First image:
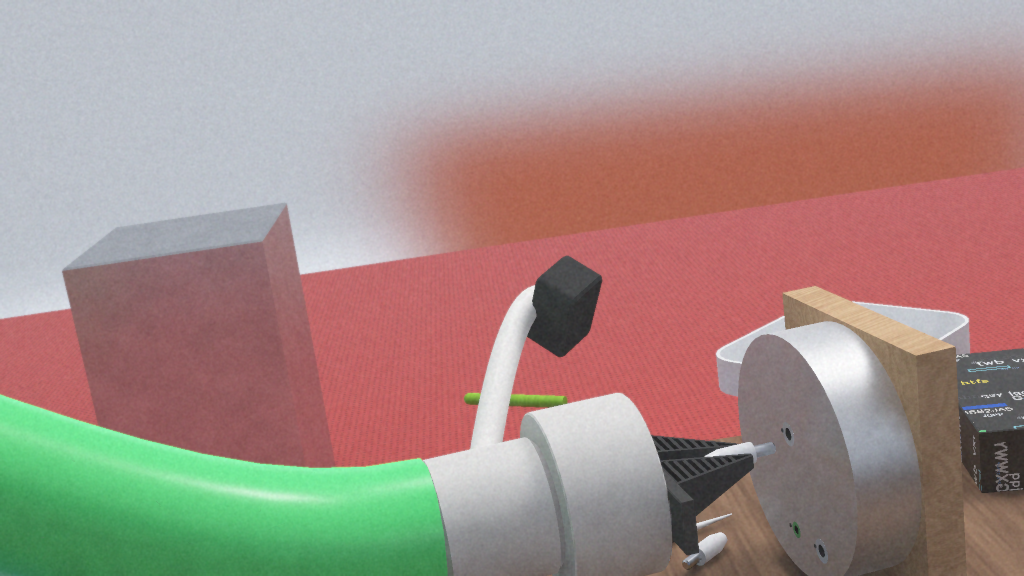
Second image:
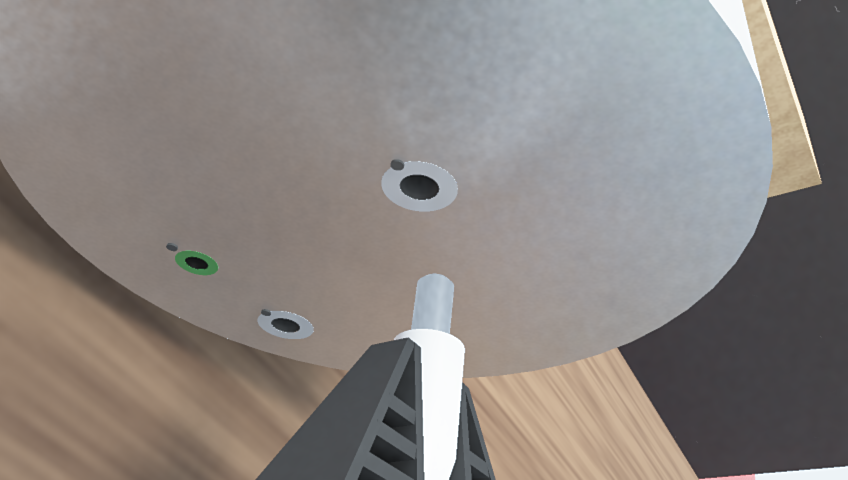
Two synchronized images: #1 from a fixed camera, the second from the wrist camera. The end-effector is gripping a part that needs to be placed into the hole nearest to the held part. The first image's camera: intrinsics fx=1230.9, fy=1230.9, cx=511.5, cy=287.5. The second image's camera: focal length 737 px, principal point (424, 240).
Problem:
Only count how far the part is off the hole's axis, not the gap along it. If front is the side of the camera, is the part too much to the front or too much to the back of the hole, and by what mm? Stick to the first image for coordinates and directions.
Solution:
Too much to the front, 7 mm.

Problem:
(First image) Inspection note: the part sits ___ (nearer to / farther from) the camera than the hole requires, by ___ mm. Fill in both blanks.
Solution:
Nearer to, 7 mm

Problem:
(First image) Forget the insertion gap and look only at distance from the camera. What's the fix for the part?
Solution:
Move it away from the camera.

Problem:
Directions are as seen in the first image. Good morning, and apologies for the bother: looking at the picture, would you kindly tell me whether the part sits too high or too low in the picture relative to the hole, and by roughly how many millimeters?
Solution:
Too low, by 4 mm

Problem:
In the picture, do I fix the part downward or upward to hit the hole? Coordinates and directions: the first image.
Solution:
Fix it upward in the picture.
